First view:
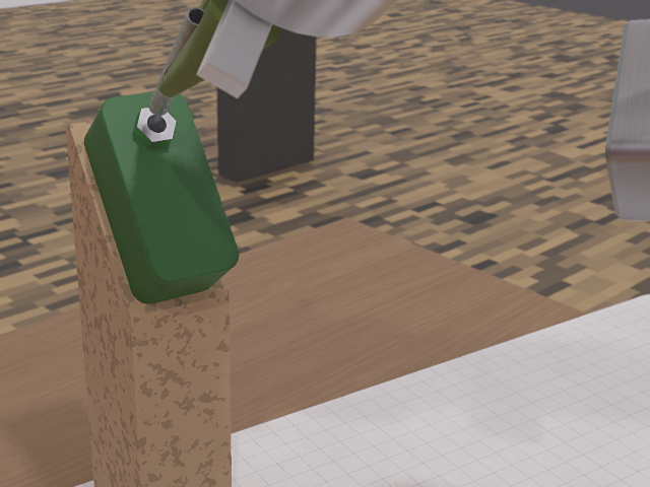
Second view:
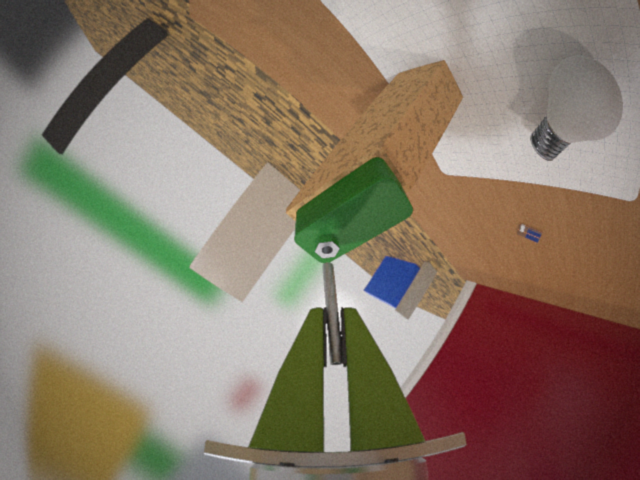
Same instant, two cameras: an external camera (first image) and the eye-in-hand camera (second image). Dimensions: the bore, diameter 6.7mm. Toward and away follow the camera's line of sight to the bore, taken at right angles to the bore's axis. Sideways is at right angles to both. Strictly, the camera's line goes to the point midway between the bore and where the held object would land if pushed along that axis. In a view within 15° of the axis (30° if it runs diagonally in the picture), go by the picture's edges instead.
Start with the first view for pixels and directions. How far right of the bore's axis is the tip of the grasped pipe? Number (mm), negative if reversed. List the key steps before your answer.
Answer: Tip at (158, 107), bore at (156, 123)
Gap along the axis ≈ 9.5 mm
Pushed straight in, it lands at (149, 120)
Its miss has a component of 7.8 px left
Scale that way ≈ 3.11 px/mm
Offset = 7.8 / 3.11 = 2.5 mm
Final answer: -2.5
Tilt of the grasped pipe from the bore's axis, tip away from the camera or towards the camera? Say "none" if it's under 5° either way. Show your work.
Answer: If it were straight, the grasped pipe would be seen about 32° from end-on
It's seen about 30° from end-on
Its rear end leans 32 - 30 = 2° towards the camera, so its tip points away from the camera
Final answer: none
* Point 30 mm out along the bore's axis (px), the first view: (185, 80)
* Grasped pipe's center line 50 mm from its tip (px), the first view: (194, 24)
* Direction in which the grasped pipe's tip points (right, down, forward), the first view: [-0.34, 0.34, 0.87]
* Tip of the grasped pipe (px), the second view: (327, 265)
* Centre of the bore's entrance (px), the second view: (327, 250)
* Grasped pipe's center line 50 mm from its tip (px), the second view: (336, 355)
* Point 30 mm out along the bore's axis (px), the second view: (329, 294)
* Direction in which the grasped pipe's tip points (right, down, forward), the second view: [-0.06, -0.75, 0.66]
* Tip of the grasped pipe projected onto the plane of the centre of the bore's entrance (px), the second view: (327, 253)
